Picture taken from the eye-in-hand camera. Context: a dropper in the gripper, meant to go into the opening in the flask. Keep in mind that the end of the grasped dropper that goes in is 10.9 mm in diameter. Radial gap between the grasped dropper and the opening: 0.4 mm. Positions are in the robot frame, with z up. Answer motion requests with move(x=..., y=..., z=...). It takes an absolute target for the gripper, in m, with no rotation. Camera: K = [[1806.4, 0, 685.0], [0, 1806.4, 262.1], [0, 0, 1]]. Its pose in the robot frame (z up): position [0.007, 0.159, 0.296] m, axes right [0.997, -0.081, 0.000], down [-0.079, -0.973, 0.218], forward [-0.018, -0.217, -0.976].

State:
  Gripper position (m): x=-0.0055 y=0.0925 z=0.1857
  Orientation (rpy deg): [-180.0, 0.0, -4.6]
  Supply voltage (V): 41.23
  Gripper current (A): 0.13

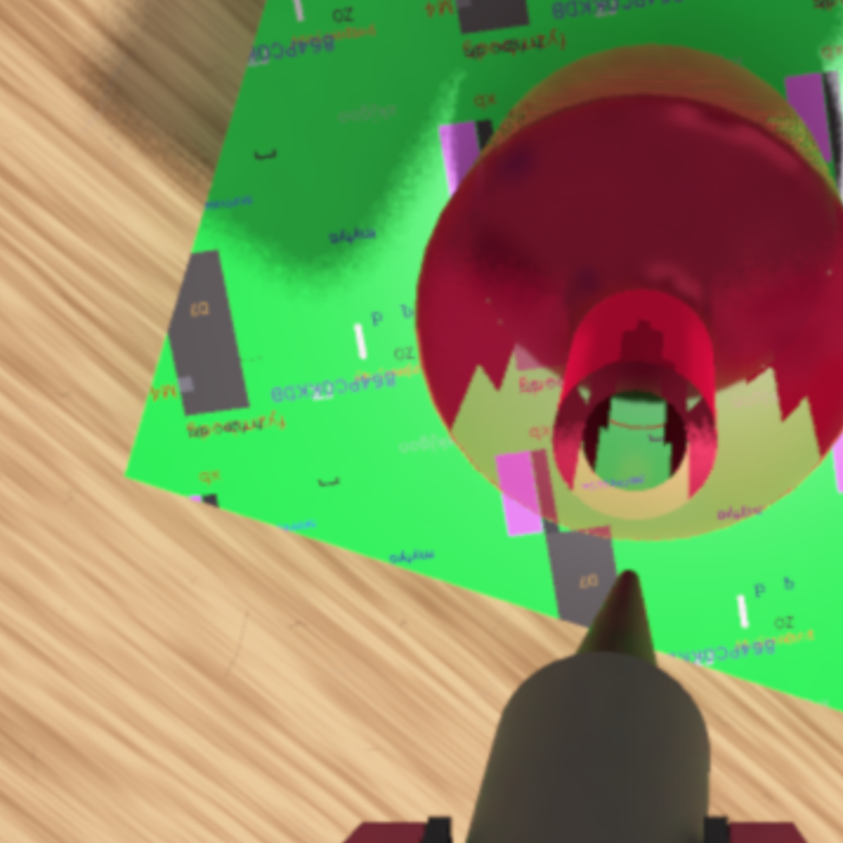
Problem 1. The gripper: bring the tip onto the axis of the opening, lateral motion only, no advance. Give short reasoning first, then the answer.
Now at x=-0.0055 y=0.0925 z=0.1857
Move by x=0.0001 y=0.0040 z=0.0000
x: -0.0055 + 0.0001 = -0.0054
y: 0.0925 + 0.0040 = 0.0965
z: 0.1857 + 0.0000 = 0.1857
So: move(x=-0.0054, y=0.0965, z=0.1857)
